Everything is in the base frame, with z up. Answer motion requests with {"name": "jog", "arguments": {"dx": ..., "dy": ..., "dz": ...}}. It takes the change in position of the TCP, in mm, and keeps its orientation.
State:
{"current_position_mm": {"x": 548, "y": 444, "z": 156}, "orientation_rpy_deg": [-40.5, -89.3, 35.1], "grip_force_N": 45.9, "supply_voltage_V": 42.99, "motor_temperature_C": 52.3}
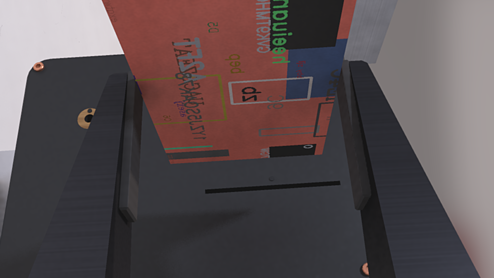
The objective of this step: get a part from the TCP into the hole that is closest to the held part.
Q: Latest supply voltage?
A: 42.99 V

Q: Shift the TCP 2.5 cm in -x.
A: {"name": "jog", "arguments": {"dx": -25, "dy": 0, "dz": 0}}
